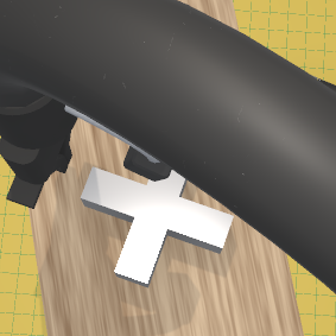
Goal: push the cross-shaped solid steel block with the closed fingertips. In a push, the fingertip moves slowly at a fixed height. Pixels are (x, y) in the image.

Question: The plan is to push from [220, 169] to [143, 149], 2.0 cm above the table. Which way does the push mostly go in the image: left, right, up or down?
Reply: left

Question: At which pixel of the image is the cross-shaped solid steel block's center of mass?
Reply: [157, 210]

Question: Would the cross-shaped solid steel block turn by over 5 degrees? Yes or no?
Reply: Yes
